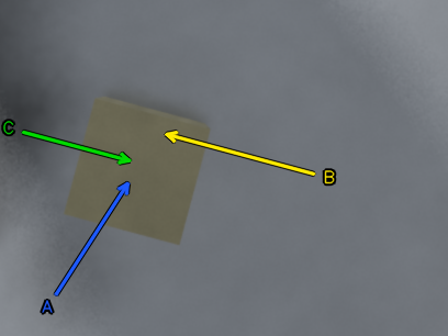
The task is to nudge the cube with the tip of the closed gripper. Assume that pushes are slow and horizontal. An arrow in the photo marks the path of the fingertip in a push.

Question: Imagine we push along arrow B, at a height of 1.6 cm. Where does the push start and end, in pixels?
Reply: From [313, 173] to [166, 134]

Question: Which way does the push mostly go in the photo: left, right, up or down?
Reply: left

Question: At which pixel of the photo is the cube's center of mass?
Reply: [139, 165]

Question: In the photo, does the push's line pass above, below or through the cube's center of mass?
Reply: Above it

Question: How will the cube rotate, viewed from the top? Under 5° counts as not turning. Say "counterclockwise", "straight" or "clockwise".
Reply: counterclockwise
